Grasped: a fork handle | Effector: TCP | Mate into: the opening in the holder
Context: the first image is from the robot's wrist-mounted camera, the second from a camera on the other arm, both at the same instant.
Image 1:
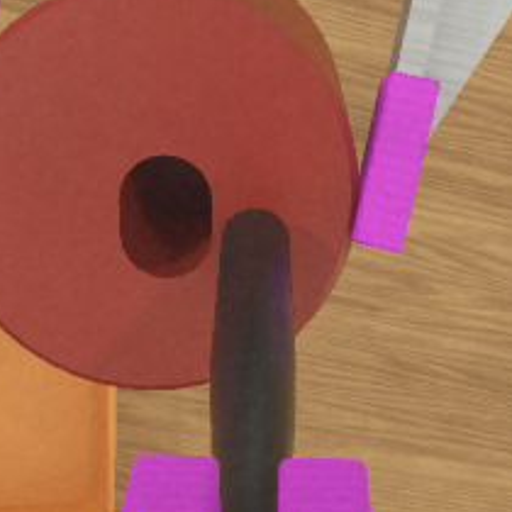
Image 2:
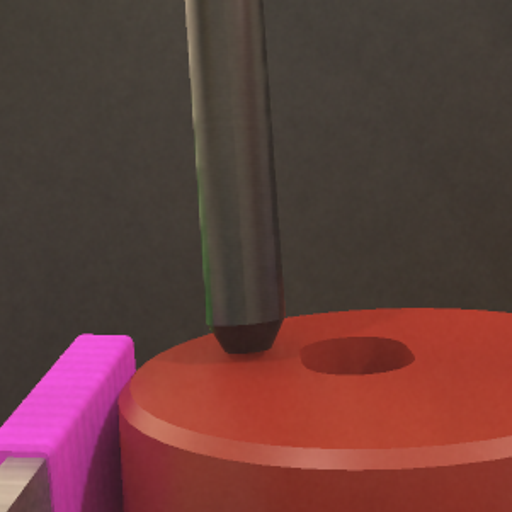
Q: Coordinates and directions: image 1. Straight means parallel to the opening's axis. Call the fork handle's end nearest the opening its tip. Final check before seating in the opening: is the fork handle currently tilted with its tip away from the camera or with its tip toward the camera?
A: It is tilted with its tip 4.6° toward the camera.
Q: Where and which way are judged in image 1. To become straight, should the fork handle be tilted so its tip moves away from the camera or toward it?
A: It should be tilted so its tip moves away from the camera.
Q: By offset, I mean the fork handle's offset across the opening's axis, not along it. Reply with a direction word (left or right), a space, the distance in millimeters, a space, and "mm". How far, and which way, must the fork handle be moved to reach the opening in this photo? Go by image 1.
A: left 14 mm
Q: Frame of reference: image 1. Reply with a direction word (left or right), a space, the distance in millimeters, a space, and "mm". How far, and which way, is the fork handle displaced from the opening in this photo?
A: right 14 mm
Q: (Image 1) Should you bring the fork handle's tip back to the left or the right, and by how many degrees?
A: The right, 2.2°
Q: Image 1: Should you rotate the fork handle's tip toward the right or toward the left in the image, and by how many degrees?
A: Toward the right, 2.2°
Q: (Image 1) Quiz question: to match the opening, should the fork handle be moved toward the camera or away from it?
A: Toward it
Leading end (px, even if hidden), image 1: [255, 246]
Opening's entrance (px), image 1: [165, 217]
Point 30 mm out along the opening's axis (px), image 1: [143, 277]
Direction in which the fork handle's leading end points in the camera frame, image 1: [0.06, -0.32, 0.94]
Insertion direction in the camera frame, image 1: [0.08, -0.24, 0.97]
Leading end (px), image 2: [248, 347]
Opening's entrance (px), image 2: [355, 354]
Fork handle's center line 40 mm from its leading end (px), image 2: [227, 47]
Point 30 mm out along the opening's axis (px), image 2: [345, 122]
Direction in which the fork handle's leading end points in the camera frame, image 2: [0.08, 1.00, -0.05]
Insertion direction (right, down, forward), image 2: [0.04, 1.00, 0.03]
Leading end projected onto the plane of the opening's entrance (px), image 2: [248, 354]
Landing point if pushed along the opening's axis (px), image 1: [255, 245]
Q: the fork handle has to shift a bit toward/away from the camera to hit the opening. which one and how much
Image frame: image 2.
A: toward, 3 mm
